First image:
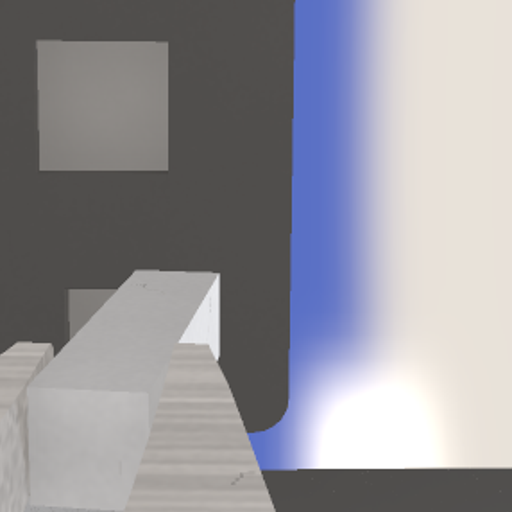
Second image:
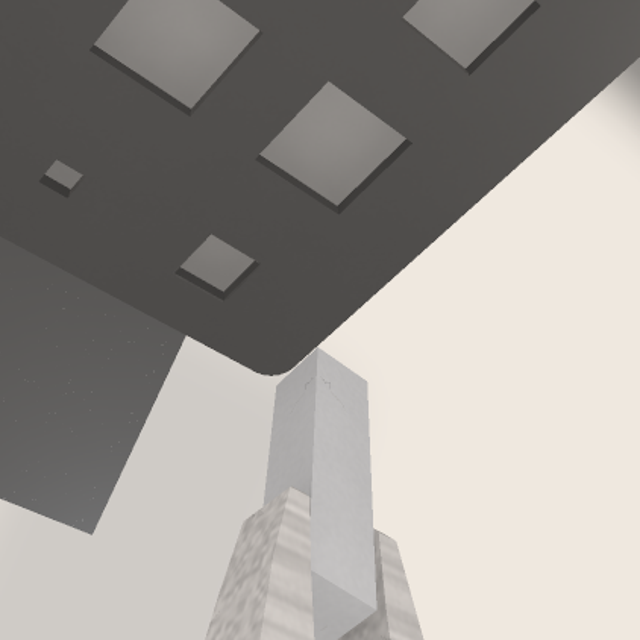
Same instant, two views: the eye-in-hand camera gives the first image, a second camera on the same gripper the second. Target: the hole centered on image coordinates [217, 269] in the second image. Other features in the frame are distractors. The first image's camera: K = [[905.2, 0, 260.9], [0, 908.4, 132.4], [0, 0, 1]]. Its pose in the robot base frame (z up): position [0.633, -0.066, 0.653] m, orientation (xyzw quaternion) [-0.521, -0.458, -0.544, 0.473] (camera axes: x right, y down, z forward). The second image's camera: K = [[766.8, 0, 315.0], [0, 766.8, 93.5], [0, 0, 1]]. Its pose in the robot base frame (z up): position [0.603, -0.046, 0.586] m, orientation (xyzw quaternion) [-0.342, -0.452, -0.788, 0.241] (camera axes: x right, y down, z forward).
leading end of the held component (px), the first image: [177, 312]
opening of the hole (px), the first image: [104, 326]
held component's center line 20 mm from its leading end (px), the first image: [130, 385]
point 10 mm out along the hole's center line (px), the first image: [93, 354]
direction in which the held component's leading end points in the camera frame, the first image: [0.11, -0.12, 0.99]
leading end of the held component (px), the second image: [321, 383]
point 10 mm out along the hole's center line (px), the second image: [214, 312]
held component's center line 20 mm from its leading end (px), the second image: [317, 508]
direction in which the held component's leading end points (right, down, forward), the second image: [0.03, -0.38, 0.93]
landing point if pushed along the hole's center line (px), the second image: [309, 261]
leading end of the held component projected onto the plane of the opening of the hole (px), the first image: [188, 250]
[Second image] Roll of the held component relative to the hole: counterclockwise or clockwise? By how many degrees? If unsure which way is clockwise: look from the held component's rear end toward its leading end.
0°
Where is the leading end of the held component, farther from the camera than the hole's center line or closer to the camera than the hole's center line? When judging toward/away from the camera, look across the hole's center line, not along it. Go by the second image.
closer
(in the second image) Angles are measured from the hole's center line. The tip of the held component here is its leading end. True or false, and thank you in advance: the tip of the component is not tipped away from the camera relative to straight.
False
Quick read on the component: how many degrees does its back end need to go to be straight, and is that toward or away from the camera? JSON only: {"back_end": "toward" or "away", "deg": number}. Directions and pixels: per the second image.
{"back_end": "away", "deg": 6}
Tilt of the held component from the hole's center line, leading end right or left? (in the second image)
right
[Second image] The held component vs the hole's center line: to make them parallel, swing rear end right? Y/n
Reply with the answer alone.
yes
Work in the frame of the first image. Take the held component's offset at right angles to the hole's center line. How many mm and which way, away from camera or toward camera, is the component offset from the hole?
13 mm toward the camera.
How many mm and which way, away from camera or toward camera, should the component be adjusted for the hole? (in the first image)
13 mm away from the camera.
